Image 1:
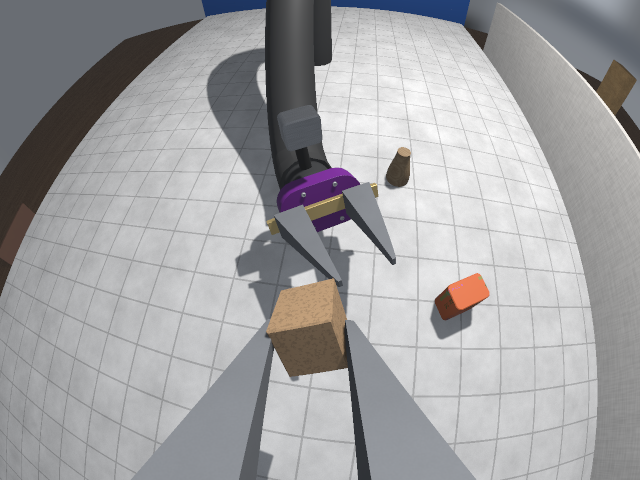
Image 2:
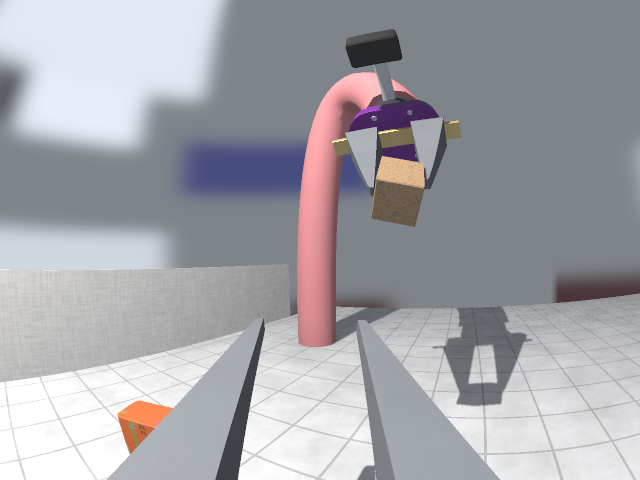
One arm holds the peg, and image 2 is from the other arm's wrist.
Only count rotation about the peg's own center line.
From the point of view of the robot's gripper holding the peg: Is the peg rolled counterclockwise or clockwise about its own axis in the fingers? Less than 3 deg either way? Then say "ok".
Counterclockwise

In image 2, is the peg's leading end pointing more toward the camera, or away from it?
Toward

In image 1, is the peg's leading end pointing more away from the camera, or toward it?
Away

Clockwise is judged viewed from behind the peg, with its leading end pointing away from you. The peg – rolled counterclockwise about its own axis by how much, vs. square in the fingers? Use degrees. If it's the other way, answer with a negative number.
18
